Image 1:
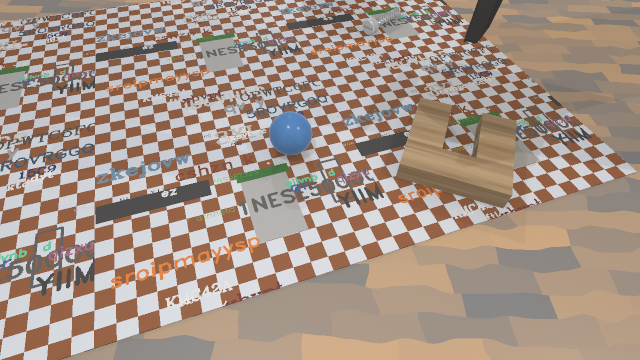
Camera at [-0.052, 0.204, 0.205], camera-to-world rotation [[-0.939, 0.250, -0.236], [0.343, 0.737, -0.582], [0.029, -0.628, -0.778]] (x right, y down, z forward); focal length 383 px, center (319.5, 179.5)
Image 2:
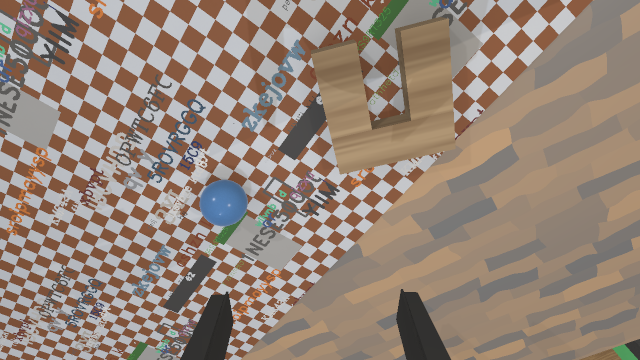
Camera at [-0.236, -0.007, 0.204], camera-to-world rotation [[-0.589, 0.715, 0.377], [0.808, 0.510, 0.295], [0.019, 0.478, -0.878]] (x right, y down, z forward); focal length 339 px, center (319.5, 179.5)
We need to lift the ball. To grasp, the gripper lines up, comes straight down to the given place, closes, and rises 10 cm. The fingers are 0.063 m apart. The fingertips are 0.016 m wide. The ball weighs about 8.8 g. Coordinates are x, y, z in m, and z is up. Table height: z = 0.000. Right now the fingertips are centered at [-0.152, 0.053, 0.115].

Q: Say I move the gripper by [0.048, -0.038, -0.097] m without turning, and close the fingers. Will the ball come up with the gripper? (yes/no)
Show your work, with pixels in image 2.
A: Open fingertips: [174, 205] and [272, 204]
Their height above the table: 0.018 m
Way in: clear.
The fingers overlap it by 0.012 m from their tips.
Width at the pads: 0.029 m
Once gripped, the pads press on it about 10° from head-on.
Weight: about 8.8 g
Center of mass: [224, 202], 0.000 m horizontally from the middle of where it's gripped
The pads can hold that.
Answer: yes

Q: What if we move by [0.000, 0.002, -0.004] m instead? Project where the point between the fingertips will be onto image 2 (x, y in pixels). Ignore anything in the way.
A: [319, 299]
